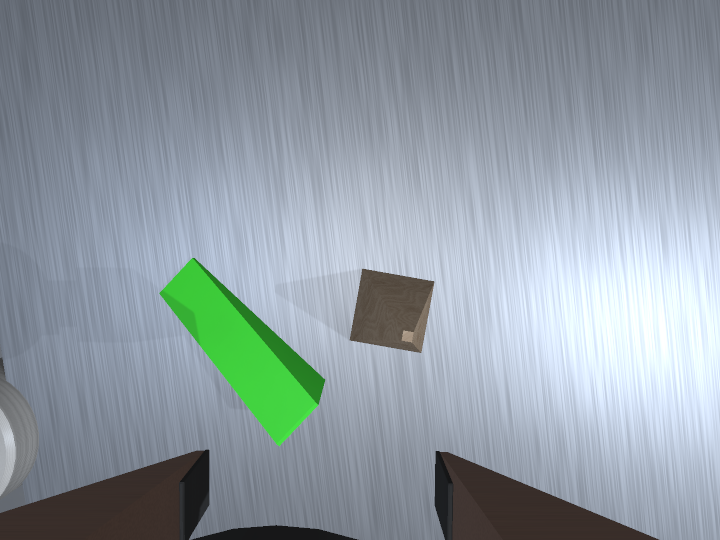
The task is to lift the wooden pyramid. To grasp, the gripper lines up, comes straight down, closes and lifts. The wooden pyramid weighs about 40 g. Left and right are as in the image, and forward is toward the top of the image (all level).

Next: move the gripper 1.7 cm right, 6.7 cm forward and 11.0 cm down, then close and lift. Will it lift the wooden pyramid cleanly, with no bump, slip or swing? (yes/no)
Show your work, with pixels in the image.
Open fingertips: (314, 251) and (426, 252)
Their height above the table: 2.7 cm
Way in: clear.
Between the pads: nothing. They close 1.1 cm to the side of it.
Answer: no
